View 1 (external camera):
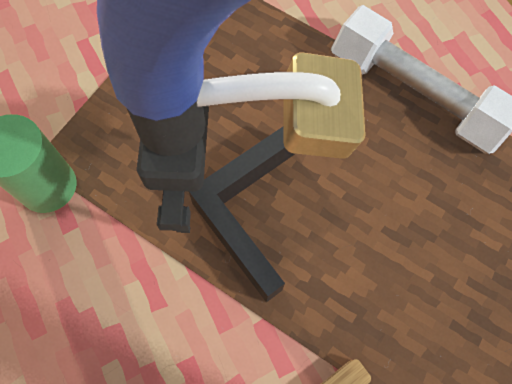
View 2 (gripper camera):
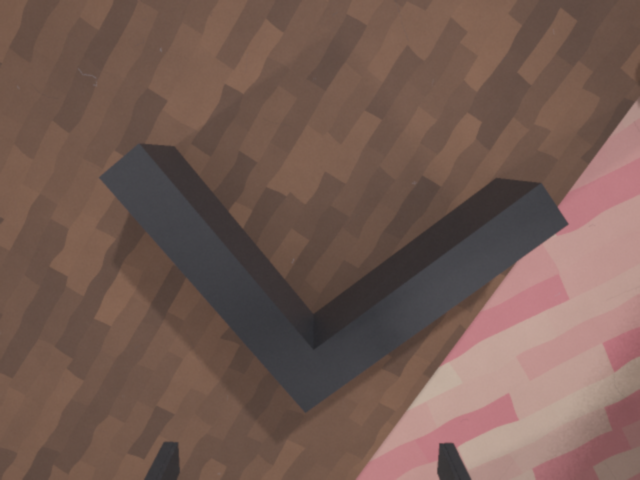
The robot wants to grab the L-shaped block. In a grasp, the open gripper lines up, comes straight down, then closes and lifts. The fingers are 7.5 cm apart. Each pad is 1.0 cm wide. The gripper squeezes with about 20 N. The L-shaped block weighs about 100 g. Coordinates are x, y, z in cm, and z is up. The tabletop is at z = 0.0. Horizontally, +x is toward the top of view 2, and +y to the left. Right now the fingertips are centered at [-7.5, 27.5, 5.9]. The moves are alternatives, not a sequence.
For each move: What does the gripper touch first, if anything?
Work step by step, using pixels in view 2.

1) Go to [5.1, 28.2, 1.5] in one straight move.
Path of the gripper's tip: [309, 457] to [287, 32]
Height above the table: 5.9 cm to 1.5 cm
After 7.8 cm, a finger hits the L-shaped block at [174, 210].
Answer: The L-shaped block

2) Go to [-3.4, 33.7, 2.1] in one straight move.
Path of the gripper's tip: [309, 457] to [135, 282]
Height above the table: 5.9 cm to 2.1 cm
After 5.6 cm, a finger hits the L-shaped block at [298, 331].
Answer: The L-shaped block
